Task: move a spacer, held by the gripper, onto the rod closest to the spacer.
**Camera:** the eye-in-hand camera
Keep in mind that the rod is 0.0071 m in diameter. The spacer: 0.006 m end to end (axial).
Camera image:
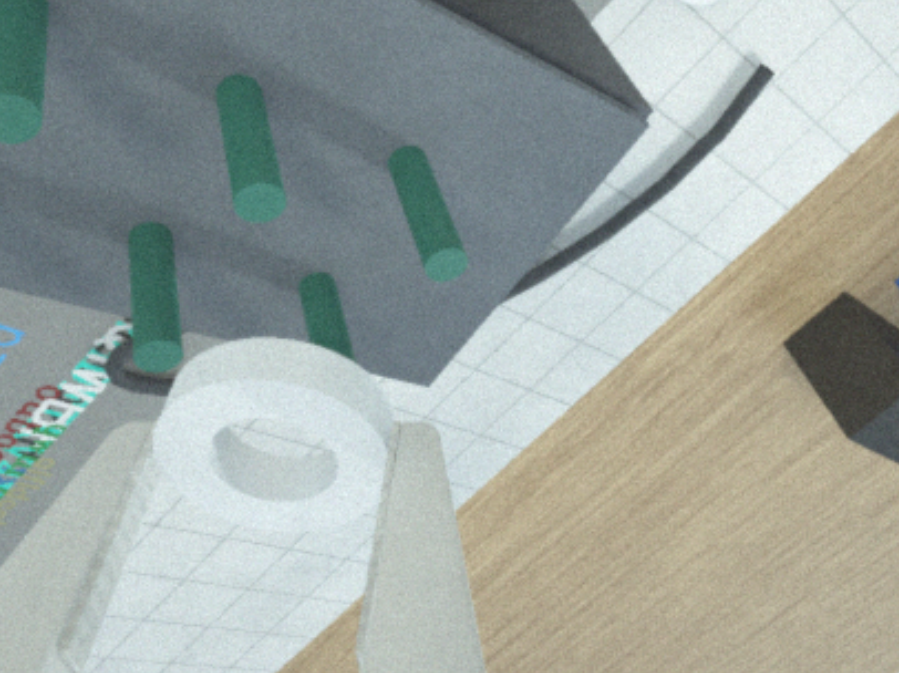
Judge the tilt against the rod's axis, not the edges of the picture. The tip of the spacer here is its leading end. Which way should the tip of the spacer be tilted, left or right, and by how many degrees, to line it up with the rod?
Left, 19 degrees

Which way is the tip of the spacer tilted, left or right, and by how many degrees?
Right, 19 degrees

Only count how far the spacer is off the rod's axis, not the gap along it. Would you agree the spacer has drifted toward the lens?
Yes

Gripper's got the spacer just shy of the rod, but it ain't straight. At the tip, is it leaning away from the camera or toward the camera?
Away

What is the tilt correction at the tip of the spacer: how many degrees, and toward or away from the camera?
5° toward the camera

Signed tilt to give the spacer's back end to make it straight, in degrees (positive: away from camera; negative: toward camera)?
+5°

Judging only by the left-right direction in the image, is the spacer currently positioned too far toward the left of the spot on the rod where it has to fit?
Yes

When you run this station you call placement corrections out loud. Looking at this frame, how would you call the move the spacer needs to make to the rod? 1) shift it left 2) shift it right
2

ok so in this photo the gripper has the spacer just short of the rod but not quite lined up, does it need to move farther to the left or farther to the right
farther to the right
